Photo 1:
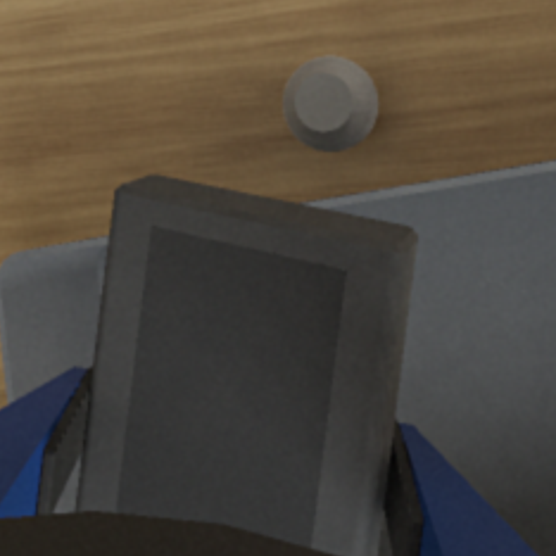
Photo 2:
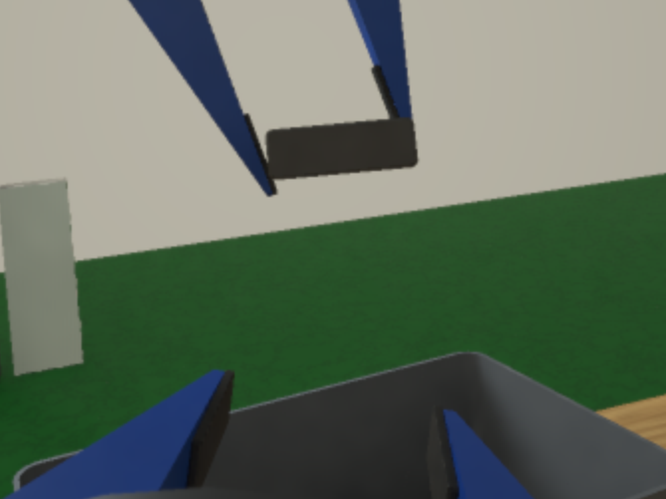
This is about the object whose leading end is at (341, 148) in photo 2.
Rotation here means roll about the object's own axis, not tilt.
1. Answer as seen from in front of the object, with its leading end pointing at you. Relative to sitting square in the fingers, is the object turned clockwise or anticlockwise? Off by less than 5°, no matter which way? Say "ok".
clockwise
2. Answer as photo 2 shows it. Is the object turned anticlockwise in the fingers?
no
